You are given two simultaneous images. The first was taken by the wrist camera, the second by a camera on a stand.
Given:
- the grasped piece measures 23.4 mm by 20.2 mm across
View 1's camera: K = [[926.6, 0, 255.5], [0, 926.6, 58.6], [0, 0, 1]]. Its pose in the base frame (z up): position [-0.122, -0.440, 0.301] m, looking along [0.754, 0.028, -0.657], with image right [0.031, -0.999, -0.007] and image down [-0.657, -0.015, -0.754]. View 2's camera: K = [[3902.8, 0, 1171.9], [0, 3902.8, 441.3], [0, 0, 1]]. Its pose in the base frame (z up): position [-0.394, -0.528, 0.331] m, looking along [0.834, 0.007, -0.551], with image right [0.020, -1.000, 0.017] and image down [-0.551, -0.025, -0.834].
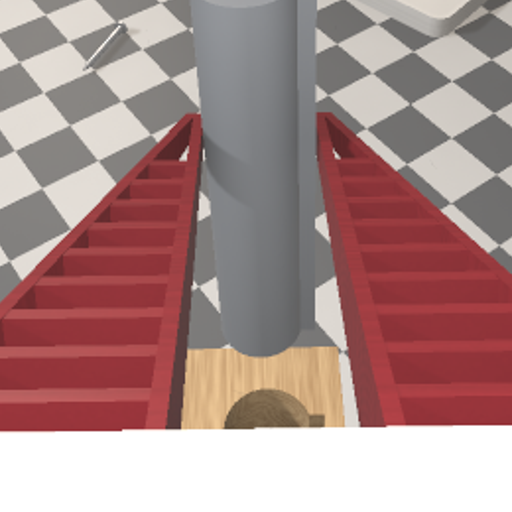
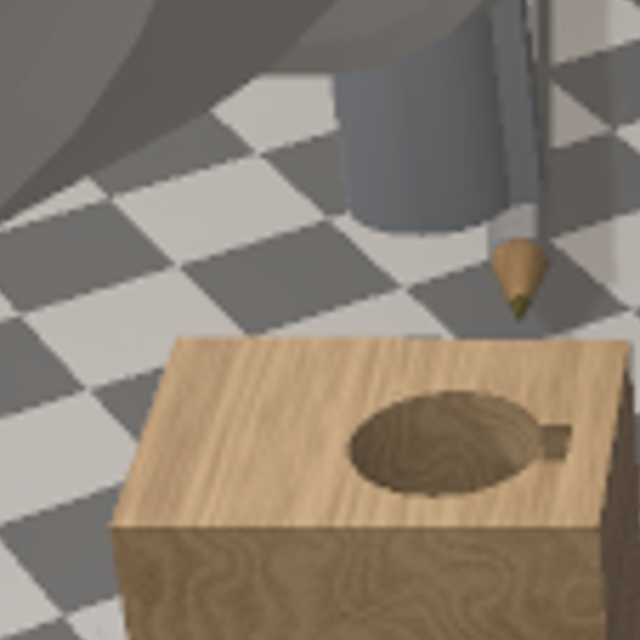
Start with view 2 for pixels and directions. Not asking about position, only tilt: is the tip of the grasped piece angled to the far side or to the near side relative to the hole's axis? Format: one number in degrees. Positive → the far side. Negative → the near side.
-3

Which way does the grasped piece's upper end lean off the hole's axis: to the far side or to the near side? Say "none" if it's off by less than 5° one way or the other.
none

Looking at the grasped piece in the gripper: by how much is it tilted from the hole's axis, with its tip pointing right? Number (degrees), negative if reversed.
+1

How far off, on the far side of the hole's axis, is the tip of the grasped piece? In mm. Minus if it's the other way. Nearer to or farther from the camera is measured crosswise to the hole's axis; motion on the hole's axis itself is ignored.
+15.4

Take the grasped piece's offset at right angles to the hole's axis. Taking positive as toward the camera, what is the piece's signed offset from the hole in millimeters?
-15.4 mm

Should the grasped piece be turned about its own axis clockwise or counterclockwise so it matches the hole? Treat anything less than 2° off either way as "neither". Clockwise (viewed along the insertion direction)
neither

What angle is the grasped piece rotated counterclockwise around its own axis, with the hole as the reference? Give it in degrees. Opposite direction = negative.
0
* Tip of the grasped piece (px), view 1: (261, 322)
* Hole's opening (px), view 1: (268, 430)
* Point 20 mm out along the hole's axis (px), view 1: (268, 389)
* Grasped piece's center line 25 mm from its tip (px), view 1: (257, 258)
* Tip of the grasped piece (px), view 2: (432, 197)
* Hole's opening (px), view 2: (446, 443)
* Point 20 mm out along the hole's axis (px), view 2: (431, 300)
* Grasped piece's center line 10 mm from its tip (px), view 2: (423, 121)
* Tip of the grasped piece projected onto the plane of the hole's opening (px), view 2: (450, 374)
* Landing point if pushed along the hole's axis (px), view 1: (261, 375)
